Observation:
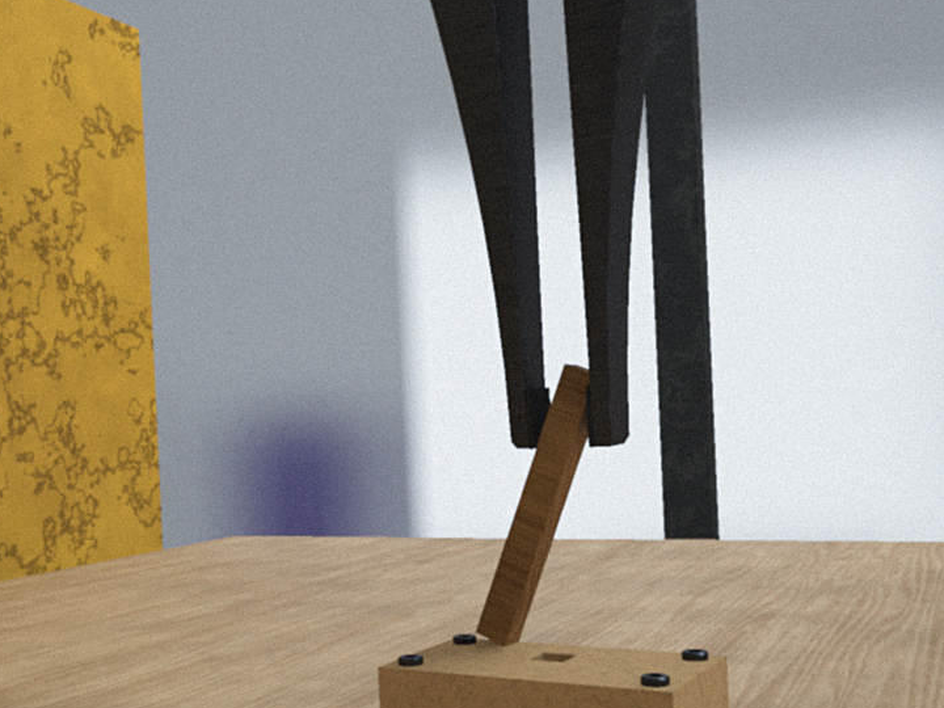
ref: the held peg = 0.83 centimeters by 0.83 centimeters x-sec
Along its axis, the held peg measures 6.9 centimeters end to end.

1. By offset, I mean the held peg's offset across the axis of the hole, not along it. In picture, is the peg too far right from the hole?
No
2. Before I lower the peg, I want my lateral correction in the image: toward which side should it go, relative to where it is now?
The right.
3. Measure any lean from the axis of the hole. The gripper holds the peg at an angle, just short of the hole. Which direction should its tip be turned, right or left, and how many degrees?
Right, 20 degrees
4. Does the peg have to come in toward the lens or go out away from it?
in
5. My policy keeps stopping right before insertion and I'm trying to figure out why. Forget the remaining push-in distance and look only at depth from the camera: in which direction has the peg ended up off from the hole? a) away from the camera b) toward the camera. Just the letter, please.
a
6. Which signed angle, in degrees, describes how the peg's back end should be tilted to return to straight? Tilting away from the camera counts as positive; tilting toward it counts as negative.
+9°
